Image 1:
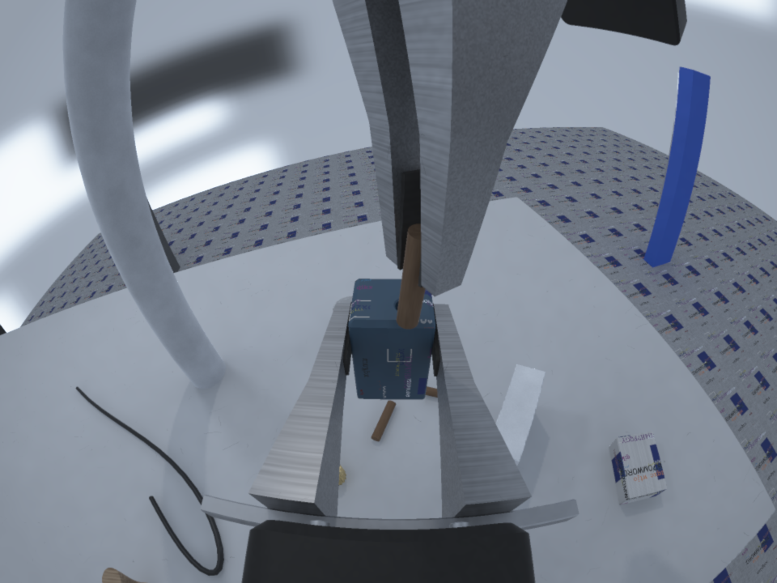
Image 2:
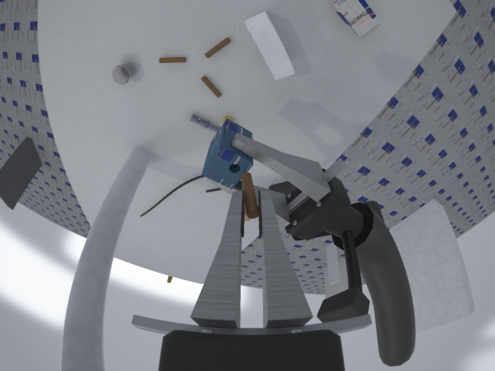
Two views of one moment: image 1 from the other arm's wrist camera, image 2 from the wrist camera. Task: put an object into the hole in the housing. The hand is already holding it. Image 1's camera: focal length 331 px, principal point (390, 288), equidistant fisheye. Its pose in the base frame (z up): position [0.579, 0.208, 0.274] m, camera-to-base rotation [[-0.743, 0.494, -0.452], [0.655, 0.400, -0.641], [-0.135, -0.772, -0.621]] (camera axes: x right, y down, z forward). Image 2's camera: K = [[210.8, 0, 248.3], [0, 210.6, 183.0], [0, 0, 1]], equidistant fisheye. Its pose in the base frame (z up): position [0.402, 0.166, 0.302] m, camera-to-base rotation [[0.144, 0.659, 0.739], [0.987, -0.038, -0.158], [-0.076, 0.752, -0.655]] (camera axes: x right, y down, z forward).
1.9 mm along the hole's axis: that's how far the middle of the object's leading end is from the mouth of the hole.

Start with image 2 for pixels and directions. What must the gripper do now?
Tilt the object's back end 8° left, pivoting on its tip. Move the object 10 mm left and 5 mm to the near side. Then slide it straight in.
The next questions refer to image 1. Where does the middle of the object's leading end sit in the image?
(407, 320)
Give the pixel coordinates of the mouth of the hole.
(406, 305)
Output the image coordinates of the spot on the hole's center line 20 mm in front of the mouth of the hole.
(407, 264)
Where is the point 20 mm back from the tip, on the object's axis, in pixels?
(414, 282)
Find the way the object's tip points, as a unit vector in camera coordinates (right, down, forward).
[-0.07, 0.71, 0.70]
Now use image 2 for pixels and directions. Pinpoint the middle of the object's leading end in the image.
(246, 176)
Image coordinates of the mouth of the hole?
(234, 168)
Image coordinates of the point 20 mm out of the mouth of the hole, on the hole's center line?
(233, 185)
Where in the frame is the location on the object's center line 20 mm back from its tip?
(249, 193)
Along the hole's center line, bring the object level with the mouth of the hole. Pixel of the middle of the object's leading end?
(246, 174)
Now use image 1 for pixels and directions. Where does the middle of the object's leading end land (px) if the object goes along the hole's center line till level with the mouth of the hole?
(407, 324)
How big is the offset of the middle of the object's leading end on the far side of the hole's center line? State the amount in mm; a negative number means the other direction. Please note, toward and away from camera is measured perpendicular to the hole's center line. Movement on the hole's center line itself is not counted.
-11
